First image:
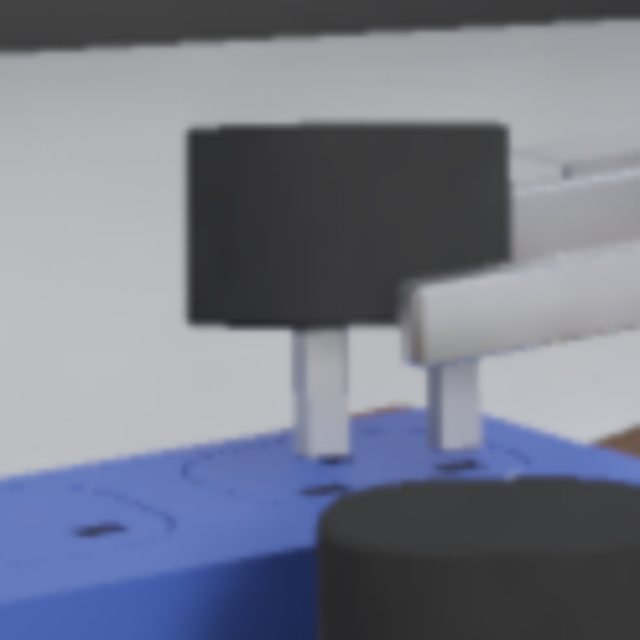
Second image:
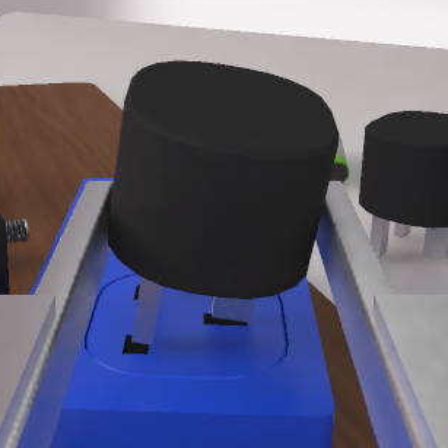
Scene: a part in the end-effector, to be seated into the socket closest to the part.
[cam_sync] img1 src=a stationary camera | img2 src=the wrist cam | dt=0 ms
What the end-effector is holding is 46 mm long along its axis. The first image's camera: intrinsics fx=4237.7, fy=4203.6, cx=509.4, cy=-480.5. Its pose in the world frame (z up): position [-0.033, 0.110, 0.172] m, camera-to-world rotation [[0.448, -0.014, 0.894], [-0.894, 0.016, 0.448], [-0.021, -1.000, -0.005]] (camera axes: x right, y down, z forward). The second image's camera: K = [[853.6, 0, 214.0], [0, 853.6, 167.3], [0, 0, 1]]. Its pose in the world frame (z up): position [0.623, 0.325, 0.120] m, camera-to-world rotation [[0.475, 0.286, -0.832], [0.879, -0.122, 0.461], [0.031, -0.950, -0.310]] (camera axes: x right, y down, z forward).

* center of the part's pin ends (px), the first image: (350, 452)
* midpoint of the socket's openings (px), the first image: (355, 466)
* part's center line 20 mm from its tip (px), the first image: (349, 307)
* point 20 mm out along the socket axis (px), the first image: (352, 324)
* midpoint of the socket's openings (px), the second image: (188, 318)
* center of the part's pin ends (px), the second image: (194, 310)
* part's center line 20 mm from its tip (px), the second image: (210, 224)
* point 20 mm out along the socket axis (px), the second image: (190, 227)
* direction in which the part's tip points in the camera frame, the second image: [-0.17, 0.90, 0.40]
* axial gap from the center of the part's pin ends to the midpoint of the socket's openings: 1.8 mm
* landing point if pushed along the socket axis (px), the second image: (193, 318)
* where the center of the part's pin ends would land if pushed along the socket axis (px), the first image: (351, 464)
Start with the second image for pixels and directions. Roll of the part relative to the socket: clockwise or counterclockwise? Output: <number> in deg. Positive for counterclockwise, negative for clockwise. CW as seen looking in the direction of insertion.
0.4
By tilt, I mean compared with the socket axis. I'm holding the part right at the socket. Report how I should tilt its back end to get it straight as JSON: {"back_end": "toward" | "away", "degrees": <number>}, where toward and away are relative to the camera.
{"back_end": "away", "degrees": 6.0}
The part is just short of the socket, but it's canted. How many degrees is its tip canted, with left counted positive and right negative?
+7.7°
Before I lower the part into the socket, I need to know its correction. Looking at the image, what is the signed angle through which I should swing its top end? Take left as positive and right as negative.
7.7°
